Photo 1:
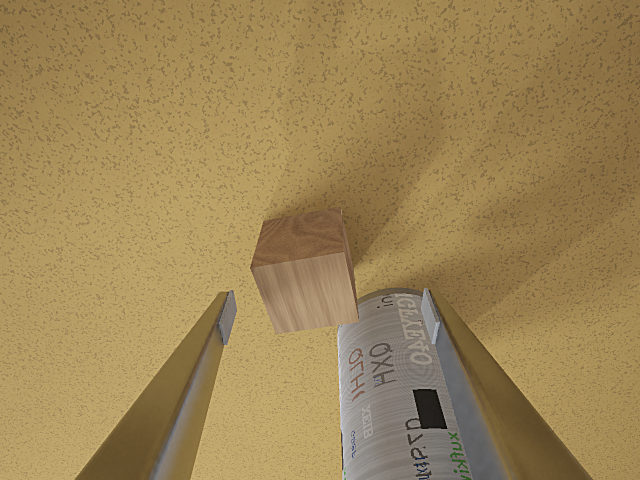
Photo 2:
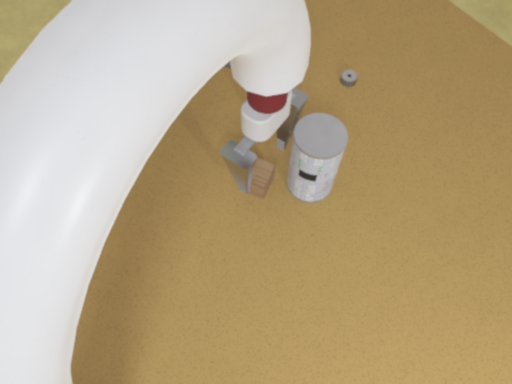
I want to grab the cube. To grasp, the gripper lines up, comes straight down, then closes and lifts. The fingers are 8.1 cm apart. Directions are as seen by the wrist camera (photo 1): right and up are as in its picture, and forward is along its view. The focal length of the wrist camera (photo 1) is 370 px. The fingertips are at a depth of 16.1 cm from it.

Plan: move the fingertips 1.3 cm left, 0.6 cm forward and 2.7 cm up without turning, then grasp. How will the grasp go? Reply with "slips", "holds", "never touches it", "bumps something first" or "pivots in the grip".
holds

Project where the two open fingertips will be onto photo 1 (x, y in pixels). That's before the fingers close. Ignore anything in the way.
(210, 238) and (389, 236)

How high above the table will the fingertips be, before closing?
1.6 cm

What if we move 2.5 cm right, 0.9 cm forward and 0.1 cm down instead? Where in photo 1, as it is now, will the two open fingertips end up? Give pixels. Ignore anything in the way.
(293, 297) and (471, 296)

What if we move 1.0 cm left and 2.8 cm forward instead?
(229, 290) and (388, 289)

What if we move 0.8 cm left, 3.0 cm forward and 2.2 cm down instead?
(232, 332) and (389, 331)
